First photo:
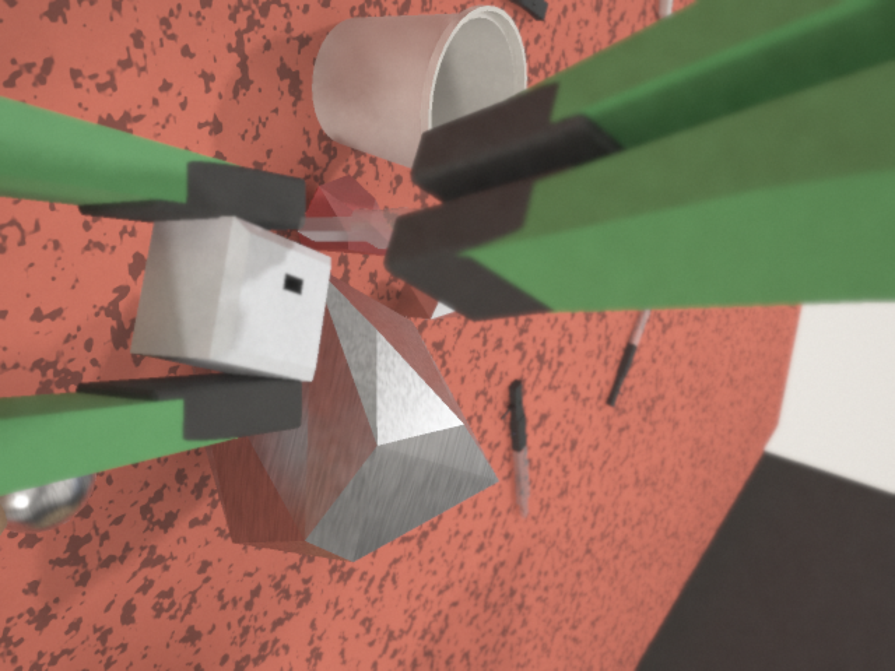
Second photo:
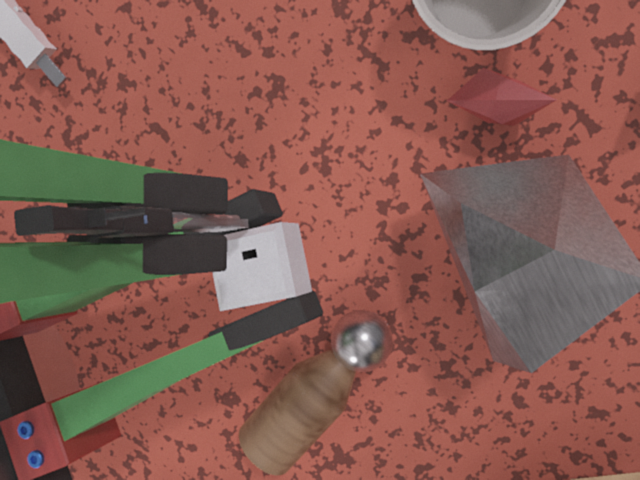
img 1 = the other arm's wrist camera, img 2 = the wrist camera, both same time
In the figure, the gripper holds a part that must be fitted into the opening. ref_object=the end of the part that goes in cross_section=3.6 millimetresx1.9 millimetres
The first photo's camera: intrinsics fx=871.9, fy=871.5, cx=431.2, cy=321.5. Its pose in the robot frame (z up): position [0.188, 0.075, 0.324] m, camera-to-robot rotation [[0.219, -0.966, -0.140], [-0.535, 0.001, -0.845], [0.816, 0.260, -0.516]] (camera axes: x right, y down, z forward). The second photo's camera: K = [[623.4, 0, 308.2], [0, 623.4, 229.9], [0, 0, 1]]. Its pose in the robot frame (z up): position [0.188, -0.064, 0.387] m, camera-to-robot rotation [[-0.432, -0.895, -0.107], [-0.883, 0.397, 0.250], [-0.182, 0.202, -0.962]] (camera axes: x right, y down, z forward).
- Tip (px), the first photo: [307, 229]
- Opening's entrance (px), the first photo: [293, 284]
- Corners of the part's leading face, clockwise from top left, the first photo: [300, 217], [317, 227], [314, 241], [297, 231]
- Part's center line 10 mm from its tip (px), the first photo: [368, 228]
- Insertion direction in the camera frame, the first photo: [-0.85, -0.03, 0.53]
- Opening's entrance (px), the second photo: [249, 254]
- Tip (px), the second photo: [241, 224]
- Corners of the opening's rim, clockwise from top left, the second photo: [241, 251], [256, 248], [257, 257], [243, 260]
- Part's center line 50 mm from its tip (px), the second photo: [125, 222]
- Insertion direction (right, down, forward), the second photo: [0.27, 0.01, 0.96]
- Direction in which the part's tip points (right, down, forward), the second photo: [0.26, 0.00, 0.96]
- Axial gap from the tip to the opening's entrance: 1.0 mm
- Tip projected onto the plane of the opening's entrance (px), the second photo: [243, 224]
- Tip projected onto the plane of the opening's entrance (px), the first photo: [301, 229]
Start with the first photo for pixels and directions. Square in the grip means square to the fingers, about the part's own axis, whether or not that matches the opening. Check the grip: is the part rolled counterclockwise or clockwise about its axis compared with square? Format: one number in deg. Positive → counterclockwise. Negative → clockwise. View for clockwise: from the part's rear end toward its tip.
7.8
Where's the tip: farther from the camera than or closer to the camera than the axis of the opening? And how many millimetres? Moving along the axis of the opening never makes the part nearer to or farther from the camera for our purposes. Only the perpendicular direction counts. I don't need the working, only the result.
Farther, 1.8 mm
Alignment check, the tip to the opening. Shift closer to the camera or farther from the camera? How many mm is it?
Closer, 1.8 mm
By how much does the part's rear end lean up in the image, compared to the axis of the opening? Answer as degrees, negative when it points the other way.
-0.9
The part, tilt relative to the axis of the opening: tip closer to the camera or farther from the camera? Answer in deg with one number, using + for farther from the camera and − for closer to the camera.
0.2
